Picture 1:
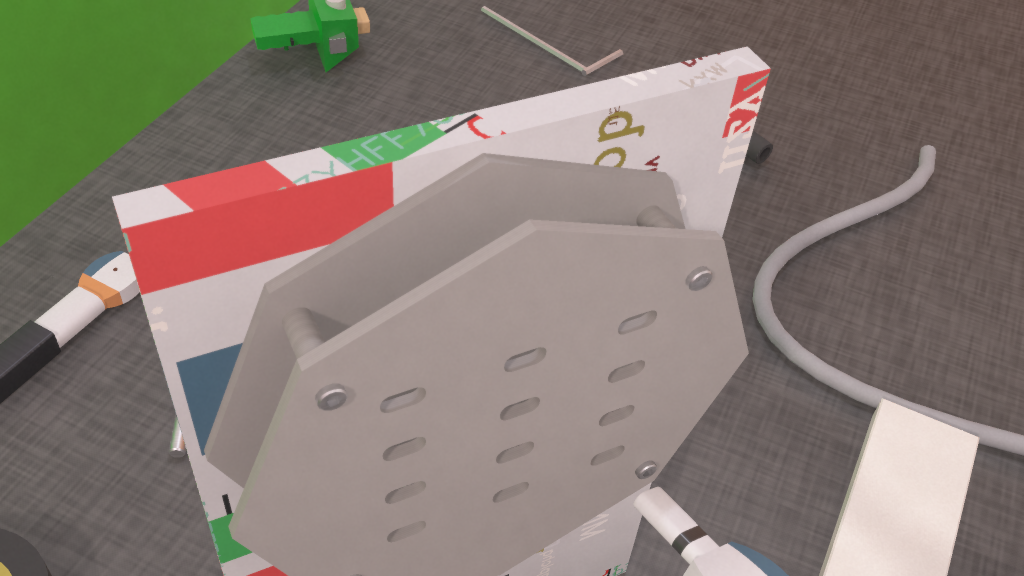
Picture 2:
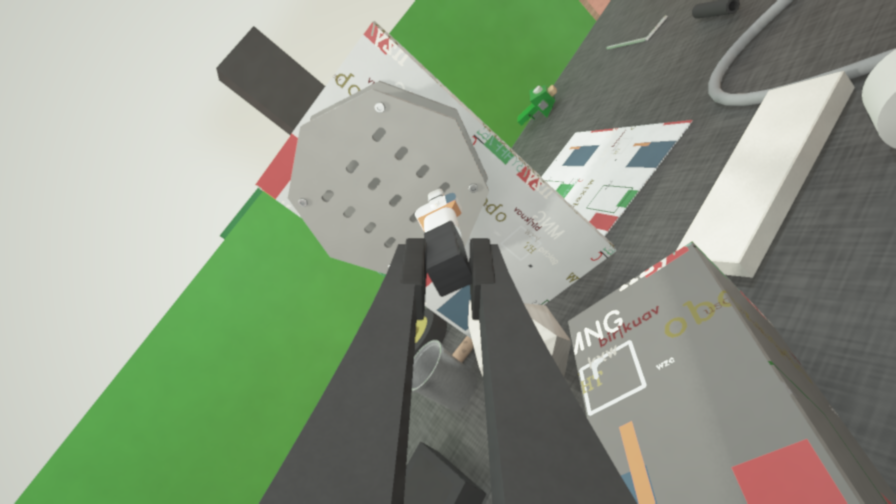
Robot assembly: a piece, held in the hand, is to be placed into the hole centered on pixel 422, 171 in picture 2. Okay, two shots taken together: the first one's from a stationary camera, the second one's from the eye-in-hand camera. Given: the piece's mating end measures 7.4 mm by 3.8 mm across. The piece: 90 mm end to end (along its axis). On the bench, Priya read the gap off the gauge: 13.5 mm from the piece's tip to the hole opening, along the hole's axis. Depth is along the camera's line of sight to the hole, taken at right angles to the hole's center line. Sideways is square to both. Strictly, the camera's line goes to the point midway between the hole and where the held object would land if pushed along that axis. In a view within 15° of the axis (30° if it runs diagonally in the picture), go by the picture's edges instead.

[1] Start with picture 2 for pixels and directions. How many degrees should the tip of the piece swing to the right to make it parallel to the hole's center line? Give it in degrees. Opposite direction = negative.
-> 5

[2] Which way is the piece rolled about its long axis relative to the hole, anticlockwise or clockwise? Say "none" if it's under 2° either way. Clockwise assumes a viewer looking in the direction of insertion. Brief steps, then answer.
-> Across its tip, its midline runs from (428, 197) to (442, 190)
Matched to the hole, that would run from (430, 199) to (440, 188)
So it's rolled about 23° clockwise
=> clockwise

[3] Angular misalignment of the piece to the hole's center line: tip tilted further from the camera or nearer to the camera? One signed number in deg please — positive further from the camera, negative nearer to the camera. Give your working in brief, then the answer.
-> If it were straight, the piece would be seen about 26° from end-on
It's seen about 16° from end-on
Its tail end leans 26 - 16 = 10° nearer to the camera, so its tip points further from the camera
=> 10

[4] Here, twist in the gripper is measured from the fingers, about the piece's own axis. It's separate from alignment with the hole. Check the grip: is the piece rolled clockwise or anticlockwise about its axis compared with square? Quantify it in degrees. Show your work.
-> Across its tip, its midline runs from (428, 197) to (442, 190)
Square in the fingers, that would run from (427, 194) to (443, 194)
So it's rolled about 25° anticlockwise
=> anticlockwise, 25°

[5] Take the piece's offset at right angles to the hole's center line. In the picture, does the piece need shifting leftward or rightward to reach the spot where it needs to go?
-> It needs shifting leftward.

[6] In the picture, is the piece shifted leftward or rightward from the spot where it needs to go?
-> It's shifted rightward.

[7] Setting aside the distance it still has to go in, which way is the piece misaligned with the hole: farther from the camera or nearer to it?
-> Farther

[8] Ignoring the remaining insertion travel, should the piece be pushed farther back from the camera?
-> No.

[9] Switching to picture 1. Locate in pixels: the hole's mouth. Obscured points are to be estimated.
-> (616, 415)

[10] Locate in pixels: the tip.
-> (646, 495)

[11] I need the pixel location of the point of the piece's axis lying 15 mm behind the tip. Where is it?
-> (701, 552)

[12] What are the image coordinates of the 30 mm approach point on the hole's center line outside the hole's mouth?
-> (700, 542)

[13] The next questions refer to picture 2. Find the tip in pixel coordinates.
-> (435, 194)

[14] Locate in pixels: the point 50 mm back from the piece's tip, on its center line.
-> (442, 229)

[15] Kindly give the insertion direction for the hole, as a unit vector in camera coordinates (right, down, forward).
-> [0.04, -0.54, 0.84]

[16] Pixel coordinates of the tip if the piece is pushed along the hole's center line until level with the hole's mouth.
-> (437, 182)

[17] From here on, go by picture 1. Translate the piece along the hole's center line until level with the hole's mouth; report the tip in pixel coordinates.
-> (612, 442)
